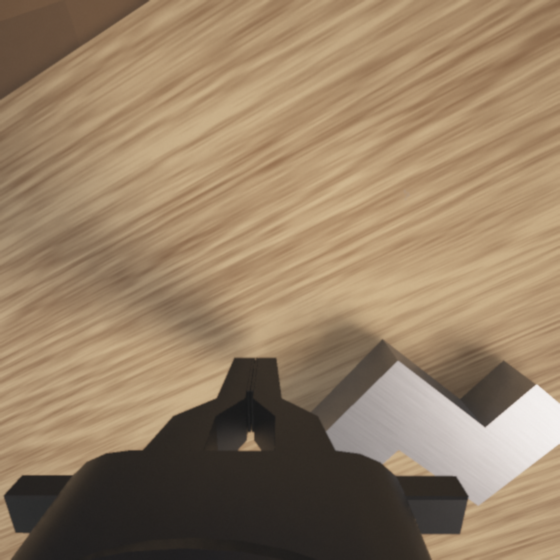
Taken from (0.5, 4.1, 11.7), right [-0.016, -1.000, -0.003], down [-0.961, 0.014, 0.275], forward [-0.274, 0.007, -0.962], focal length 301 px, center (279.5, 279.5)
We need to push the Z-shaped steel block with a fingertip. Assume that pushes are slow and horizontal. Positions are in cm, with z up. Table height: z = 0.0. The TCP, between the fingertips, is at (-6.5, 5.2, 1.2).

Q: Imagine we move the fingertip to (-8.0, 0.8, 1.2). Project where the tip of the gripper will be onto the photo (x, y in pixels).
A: (364, 408)

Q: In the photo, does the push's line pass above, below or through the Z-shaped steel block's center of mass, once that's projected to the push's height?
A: Through it

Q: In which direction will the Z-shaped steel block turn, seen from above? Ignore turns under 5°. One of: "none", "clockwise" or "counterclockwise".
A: none
